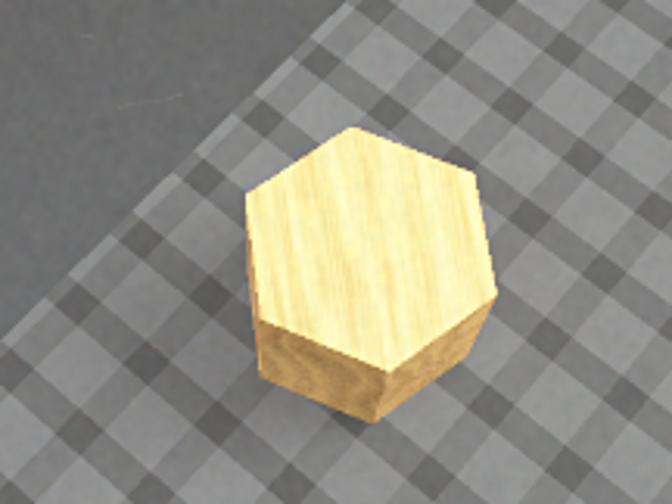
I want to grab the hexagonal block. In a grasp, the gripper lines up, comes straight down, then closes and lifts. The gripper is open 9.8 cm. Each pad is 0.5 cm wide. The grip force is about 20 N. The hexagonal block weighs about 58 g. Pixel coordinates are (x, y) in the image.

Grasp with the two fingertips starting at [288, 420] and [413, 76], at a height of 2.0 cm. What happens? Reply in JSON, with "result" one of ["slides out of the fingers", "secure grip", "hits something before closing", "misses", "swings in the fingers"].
{"result": "secure grip"}
